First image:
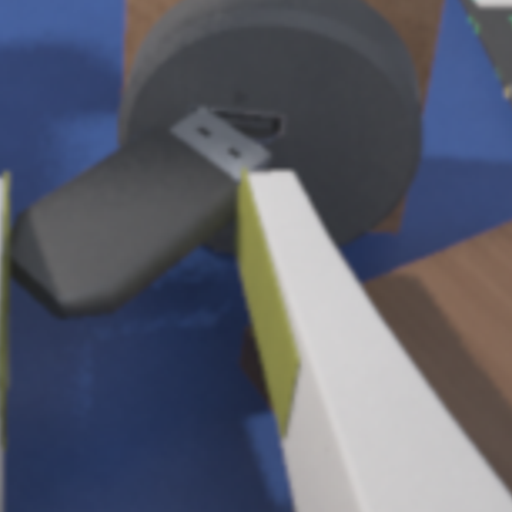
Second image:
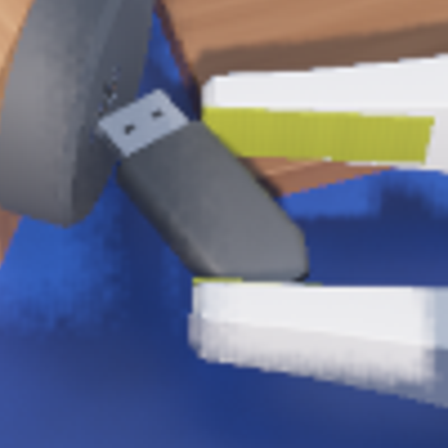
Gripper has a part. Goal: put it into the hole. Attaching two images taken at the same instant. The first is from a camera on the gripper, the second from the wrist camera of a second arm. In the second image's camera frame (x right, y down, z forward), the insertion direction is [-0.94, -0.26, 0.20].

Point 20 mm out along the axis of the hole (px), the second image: (214, 136)
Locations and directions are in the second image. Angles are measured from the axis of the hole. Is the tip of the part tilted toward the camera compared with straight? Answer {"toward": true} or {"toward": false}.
{"toward": false}
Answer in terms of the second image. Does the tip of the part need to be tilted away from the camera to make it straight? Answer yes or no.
no
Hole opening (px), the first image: (236, 124)
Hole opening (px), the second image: (104, 106)
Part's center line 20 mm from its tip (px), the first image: (146, 204)
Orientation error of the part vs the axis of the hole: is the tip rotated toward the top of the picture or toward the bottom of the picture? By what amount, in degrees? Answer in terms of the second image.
31.0° up
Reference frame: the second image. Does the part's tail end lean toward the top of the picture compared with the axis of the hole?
No
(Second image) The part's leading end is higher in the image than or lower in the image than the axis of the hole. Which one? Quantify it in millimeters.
0.0 mm
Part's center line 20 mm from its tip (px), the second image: (196, 194)
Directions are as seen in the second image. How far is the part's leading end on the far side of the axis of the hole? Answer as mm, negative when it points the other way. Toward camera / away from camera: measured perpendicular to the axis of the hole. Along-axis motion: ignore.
0.1
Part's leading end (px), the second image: (125, 112)
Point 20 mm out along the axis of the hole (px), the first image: (224, 203)
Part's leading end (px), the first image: (234, 139)
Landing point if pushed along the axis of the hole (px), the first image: (236, 125)
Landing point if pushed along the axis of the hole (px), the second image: (104, 106)
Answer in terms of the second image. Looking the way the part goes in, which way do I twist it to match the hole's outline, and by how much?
Counterclockwise, 7.6°
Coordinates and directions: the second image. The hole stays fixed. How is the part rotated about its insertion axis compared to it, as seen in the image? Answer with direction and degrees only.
clockwise 7.6 degrees
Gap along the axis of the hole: 3.9 mm
